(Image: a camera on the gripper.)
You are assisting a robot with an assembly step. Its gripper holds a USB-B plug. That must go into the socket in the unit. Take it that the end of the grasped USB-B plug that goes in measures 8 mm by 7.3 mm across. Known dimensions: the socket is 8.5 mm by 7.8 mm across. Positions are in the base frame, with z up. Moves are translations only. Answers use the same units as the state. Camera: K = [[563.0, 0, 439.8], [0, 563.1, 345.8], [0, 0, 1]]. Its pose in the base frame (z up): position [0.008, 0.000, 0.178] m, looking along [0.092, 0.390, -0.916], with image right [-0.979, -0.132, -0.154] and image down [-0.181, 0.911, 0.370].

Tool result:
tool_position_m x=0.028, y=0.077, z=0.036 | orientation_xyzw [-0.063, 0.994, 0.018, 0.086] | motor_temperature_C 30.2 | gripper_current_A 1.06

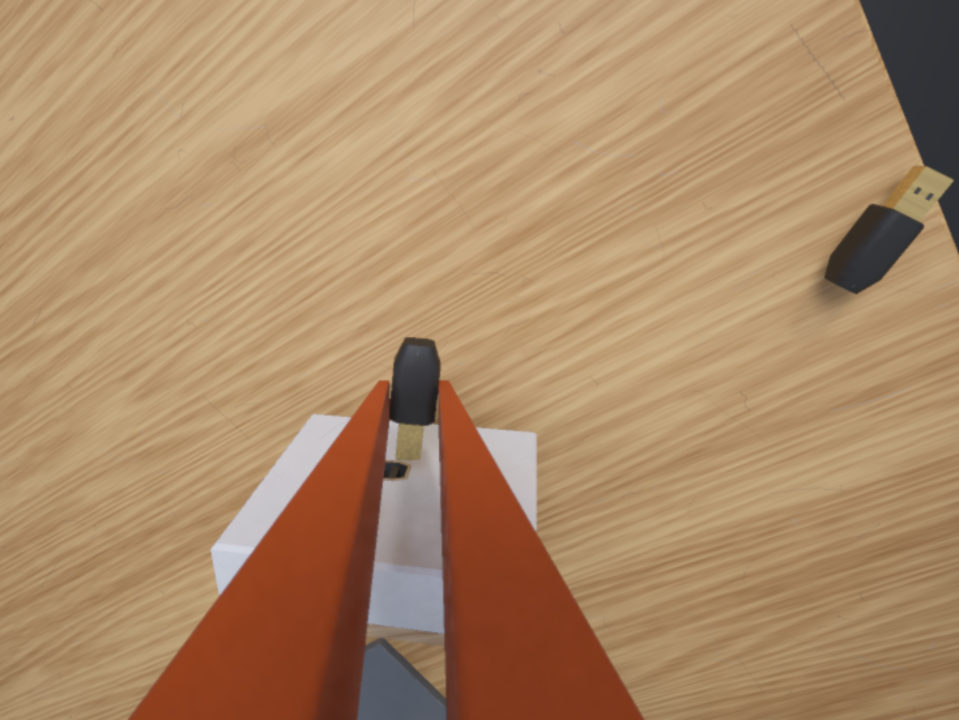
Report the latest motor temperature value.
30.2 C
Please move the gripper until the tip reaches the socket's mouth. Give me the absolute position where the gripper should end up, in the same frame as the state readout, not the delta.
x=0.032, y=0.085, z=0.034
